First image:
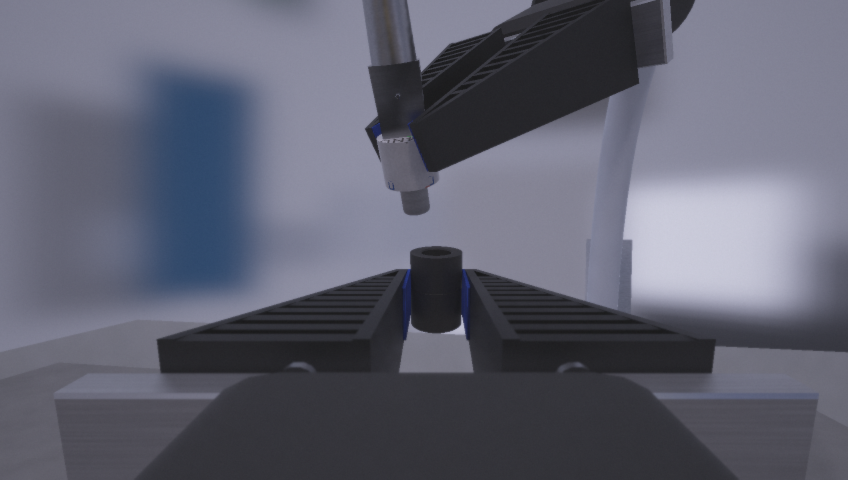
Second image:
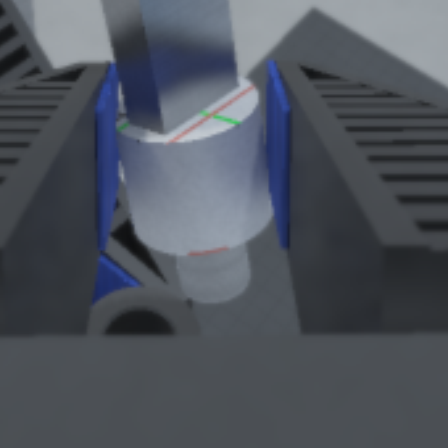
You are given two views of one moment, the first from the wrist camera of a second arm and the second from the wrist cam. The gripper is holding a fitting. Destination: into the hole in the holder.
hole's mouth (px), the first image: [436, 251]
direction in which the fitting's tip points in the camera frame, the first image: [0.12, 0.87, 0.49]
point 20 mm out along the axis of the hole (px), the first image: [436, 188]
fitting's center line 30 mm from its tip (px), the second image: [178, 65]
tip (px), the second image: [215, 281]
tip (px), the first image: [416, 209]
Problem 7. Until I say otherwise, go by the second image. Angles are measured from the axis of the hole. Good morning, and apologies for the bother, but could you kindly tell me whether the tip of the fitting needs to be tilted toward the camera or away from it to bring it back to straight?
Away
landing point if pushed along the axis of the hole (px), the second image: [214, 339]
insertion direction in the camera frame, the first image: [0.00, 0.98, 0.21]
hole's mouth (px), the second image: [138, 338]
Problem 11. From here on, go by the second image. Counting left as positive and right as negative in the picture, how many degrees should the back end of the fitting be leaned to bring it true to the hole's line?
-8°
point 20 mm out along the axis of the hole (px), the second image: [133, 240]
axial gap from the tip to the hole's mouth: 12.3 mm
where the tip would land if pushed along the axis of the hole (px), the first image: [417, 246]
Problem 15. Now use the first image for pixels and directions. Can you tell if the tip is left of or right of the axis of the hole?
left
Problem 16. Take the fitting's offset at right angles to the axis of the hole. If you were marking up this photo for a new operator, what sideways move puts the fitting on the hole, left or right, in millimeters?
Right, 6.2 mm
